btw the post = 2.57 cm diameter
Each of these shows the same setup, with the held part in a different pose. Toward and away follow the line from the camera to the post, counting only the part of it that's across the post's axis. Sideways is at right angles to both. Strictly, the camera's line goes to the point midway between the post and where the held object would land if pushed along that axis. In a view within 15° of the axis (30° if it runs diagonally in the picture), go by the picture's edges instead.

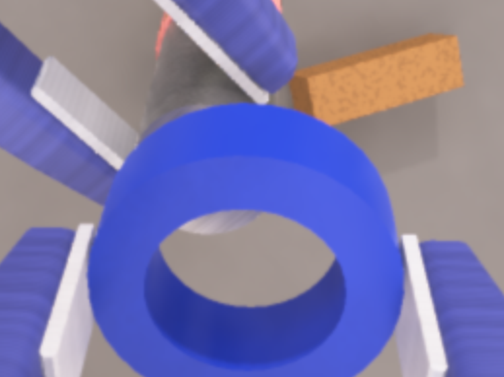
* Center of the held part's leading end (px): [248, 234]

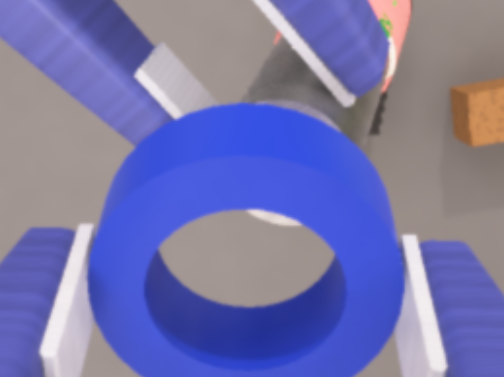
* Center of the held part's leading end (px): [247, 234]

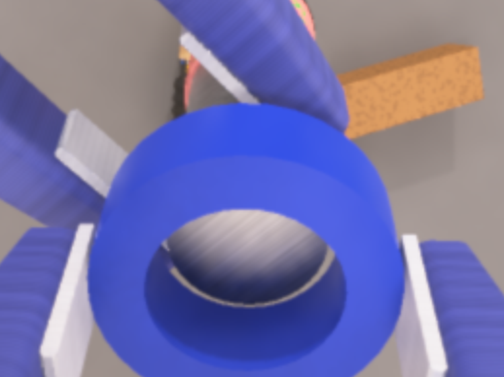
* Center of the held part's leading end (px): [247, 234]

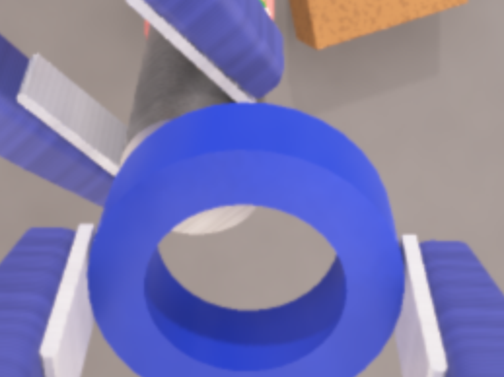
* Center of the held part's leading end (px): [247, 235]

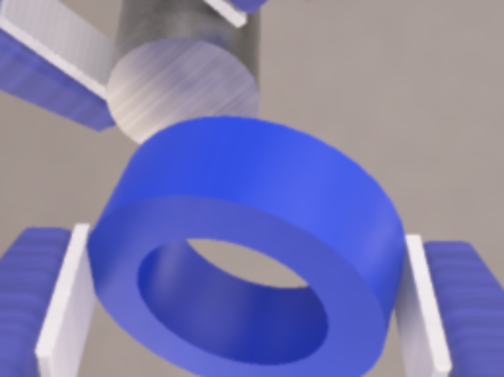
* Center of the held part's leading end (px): [260, 227]

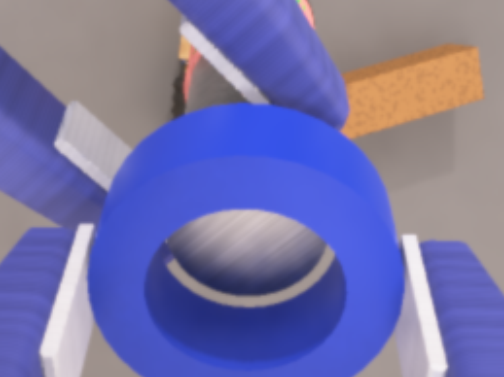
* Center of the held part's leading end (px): [247, 234]

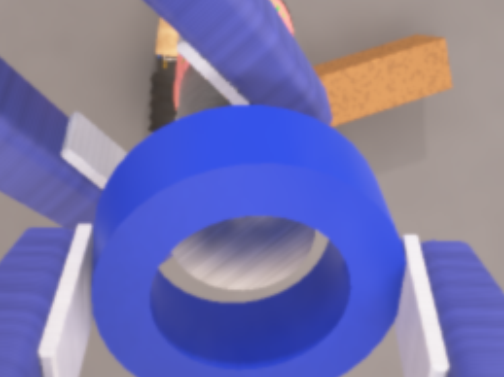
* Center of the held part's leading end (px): [239, 232]

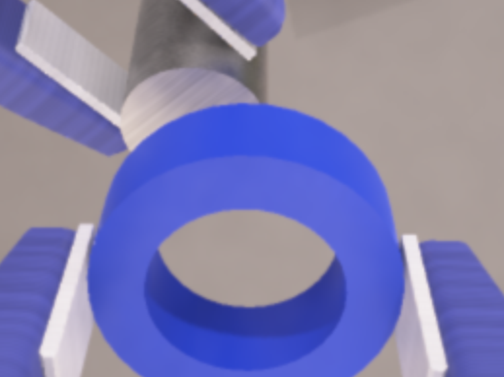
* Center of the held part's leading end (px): [247, 234]
